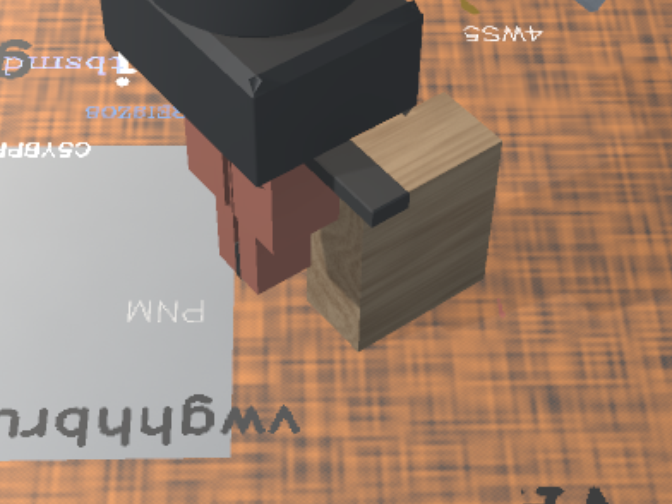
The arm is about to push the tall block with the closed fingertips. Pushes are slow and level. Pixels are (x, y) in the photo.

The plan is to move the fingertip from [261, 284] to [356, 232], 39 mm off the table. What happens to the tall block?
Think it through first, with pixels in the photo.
In the photo, it goes mostly right.
The center of mass is at [400, 223]. Projected to the push's height, it's at [401, 208].
The push's line passes through the center of mass.
Pushing right, through the center of mass, slides it with almost no turn.
Answer: It slides along with almost no turn.
